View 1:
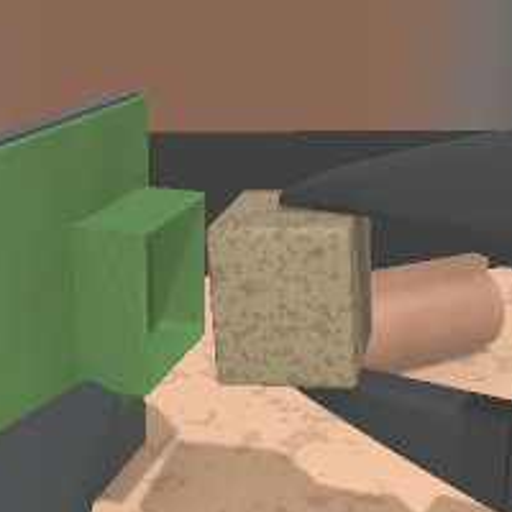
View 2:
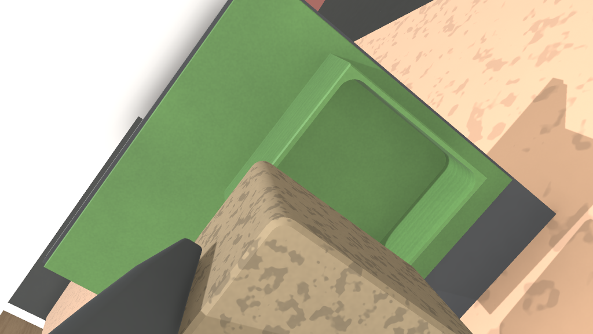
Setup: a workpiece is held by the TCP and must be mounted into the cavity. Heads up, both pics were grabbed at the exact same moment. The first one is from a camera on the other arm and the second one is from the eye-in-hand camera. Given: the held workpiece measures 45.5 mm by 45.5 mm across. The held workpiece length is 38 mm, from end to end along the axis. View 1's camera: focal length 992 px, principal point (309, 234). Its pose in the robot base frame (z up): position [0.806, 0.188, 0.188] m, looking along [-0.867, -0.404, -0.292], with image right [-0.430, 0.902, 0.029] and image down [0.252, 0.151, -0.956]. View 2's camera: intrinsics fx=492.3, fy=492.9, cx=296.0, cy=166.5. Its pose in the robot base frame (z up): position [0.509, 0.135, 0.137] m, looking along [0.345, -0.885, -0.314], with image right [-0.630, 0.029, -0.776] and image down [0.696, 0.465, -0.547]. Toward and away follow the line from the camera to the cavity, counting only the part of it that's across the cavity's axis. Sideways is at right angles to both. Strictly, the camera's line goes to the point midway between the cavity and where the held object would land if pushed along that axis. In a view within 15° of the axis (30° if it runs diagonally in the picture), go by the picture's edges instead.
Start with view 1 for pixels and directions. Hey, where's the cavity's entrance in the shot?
(178, 289)
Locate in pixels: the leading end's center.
(231, 283)
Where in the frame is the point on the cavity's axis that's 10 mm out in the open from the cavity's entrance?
(207, 292)
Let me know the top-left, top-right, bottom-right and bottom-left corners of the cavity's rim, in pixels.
(146, 238), (203, 197), (204, 331), (149, 389)
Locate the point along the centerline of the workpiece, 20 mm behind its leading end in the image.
(298, 283)
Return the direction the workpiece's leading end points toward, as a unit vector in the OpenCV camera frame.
[-0.98, 0.00, 0.17]
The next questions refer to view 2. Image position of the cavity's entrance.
(361, 200)
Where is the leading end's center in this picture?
(280, 297)
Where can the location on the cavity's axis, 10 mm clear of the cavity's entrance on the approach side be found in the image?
(372, 215)
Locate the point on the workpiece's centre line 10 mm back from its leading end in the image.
(285, 320)
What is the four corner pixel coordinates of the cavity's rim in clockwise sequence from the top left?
(351, 72), (481, 179), (369, 307), (234, 222)
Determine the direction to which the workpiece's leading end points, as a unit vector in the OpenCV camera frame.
[-0.14, -0.21, 0.97]
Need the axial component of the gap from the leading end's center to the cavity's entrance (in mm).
26.1
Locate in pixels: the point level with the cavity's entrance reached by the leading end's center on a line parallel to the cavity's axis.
(268, 242)
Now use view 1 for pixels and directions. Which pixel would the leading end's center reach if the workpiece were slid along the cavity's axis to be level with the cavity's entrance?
(147, 273)
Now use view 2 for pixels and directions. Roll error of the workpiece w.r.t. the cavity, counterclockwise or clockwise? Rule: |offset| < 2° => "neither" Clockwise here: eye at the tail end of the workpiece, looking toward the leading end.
neither
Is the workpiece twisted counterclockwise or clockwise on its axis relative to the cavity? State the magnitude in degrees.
1° clockwise
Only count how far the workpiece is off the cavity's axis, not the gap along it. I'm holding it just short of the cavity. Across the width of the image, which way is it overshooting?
To the left.
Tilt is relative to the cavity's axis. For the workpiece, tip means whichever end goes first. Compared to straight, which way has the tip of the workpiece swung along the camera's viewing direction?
Away from the camera
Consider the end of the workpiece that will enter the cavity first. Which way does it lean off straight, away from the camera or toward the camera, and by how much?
Away from the camera, 6°
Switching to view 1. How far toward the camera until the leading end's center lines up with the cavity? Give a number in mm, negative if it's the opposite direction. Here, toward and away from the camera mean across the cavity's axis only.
-27.2
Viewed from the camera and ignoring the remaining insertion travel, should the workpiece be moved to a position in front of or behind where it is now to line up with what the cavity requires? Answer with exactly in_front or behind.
behind
